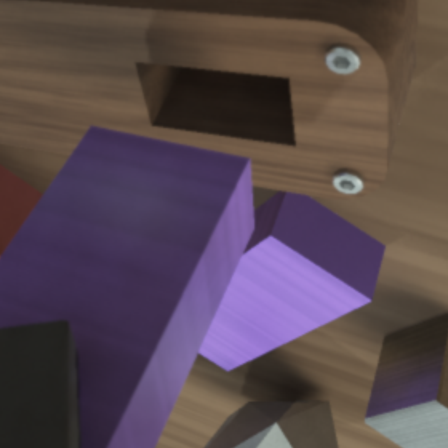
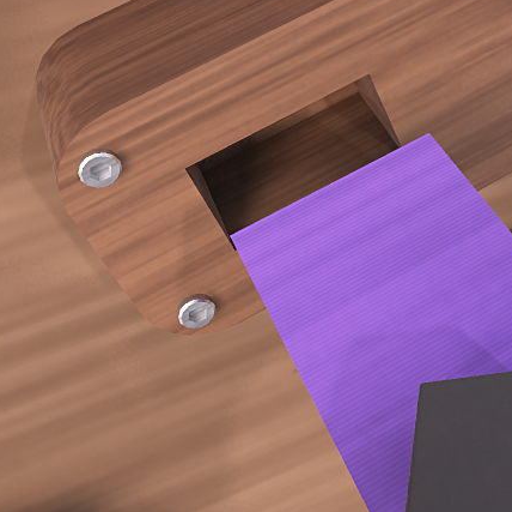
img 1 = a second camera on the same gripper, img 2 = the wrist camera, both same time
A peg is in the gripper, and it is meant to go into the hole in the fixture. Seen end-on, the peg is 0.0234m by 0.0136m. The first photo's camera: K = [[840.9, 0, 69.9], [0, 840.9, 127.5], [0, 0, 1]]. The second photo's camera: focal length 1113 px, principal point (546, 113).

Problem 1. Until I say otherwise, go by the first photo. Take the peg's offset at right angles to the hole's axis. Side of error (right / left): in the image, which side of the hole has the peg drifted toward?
Left
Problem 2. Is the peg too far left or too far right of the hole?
left
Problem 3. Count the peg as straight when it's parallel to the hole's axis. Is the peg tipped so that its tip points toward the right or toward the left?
Its tip points toward the right.
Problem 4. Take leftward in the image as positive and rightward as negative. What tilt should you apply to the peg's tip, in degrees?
3°
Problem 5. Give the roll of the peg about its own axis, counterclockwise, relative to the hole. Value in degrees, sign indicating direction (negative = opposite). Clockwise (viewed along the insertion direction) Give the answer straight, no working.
-2
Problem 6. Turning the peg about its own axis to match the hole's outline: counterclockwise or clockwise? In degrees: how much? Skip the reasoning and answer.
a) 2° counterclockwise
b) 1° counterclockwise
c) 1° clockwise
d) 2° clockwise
a
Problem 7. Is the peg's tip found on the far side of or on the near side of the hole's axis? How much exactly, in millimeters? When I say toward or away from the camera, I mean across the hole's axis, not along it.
0.6 mm to the far side
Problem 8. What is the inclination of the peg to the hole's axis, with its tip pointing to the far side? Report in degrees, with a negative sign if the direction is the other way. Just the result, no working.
3
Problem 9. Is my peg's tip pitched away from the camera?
Yes.
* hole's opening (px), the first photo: (214, 103)
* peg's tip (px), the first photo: (172, 176)
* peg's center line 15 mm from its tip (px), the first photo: (127, 254)
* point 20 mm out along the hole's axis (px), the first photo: (168, 202)
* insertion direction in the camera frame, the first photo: [0.42, -0.69, 0.59]
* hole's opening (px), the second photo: (301, 163)
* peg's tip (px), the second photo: (351, 226)
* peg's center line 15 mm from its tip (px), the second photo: (406, 311)
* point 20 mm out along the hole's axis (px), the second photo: (355, 256)
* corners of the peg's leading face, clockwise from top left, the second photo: (229, 235), (429, 132), (458, 217), (274, 318)
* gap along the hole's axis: 15.2 mm
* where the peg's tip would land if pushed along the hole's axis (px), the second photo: (310, 158)
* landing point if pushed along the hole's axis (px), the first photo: (207, 103)
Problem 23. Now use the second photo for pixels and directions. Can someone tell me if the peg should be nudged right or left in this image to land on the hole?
It should be nudged left.
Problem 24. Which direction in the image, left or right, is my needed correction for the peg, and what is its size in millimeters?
Left, 1.3 mm
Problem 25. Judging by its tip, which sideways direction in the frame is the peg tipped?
Left
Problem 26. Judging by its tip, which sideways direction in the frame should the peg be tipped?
Right
